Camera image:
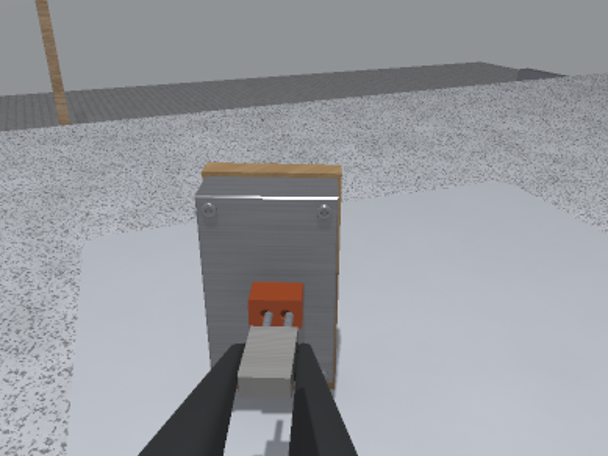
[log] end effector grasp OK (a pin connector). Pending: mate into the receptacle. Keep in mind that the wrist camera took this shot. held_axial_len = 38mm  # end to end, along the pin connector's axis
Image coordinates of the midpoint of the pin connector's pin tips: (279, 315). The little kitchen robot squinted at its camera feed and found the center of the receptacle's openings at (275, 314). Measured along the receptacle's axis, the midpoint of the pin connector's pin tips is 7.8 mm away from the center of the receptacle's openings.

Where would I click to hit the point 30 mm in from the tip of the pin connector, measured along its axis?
(268, 369)
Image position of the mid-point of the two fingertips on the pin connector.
(271, 347)
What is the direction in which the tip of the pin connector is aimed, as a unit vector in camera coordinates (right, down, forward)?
[0.03, -0.42, 0.91]
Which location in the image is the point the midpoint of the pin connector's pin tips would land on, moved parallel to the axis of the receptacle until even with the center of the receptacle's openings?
(280, 303)
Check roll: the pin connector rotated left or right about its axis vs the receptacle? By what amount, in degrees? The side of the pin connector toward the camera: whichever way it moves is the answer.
Left, 1 deg
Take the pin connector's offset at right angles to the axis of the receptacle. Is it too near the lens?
Yes
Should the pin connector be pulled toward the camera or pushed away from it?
pushed
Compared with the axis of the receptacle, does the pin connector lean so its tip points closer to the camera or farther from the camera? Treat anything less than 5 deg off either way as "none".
none
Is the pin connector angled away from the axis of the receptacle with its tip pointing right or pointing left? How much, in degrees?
Right, 2 deg
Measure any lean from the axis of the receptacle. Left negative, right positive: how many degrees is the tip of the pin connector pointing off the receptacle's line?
2°
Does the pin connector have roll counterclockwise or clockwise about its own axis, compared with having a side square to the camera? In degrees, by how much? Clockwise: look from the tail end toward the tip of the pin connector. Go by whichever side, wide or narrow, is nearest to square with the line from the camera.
Counterclockwise, 12 deg
